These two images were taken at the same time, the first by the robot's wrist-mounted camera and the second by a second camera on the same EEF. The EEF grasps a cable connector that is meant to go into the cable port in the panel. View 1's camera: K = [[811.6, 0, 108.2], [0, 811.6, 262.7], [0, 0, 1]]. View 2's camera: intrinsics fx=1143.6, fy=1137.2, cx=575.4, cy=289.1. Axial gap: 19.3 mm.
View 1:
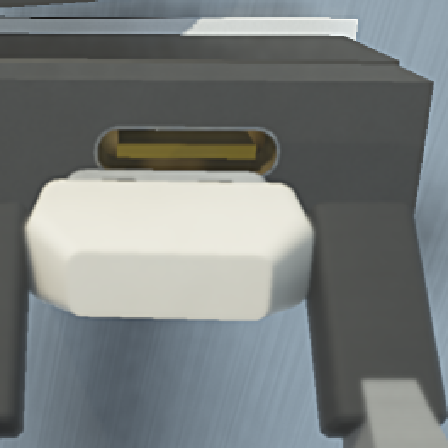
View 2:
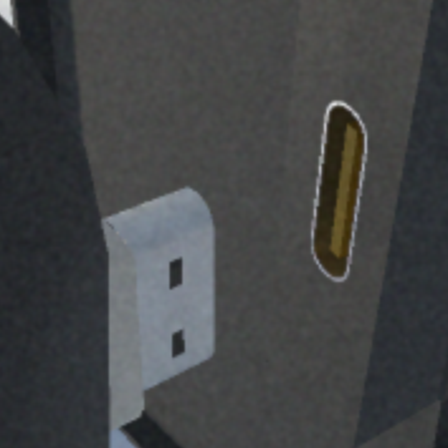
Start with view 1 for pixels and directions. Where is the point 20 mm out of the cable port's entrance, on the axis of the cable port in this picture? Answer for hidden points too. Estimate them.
(198, 194)
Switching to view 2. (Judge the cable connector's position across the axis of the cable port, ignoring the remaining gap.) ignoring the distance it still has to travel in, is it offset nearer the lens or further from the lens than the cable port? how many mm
further from the lens, 2.6 mm
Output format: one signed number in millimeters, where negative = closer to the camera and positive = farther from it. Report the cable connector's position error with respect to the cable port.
2.6
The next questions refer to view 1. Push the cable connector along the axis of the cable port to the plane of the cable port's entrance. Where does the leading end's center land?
(160, 154)
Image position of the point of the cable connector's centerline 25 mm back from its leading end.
(167, 276)
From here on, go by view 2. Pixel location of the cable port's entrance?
(337, 195)
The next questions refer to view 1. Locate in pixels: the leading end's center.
(166, 194)
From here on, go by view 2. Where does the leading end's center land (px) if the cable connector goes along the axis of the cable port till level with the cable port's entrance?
(336, 220)
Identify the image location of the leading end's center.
(199, 276)
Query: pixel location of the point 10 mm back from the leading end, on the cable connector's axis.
(117, 312)
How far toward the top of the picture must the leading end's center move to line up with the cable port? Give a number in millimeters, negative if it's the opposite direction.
2.7
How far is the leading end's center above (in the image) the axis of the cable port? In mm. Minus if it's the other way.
-2.7
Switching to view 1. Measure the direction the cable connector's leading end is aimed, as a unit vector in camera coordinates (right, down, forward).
[0.06, -0.37, 0.93]
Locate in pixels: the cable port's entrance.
(186, 153)
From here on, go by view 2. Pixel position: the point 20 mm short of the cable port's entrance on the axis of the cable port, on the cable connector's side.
(193, 252)
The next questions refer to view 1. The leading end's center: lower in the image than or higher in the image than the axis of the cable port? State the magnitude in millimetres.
lower, 0.3 mm
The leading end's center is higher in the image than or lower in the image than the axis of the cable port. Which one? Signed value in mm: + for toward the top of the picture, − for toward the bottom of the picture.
-0.3
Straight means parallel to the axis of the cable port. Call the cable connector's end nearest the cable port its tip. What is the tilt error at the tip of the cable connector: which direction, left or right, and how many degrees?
Right, 2°
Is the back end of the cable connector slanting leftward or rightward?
It slants leftward.
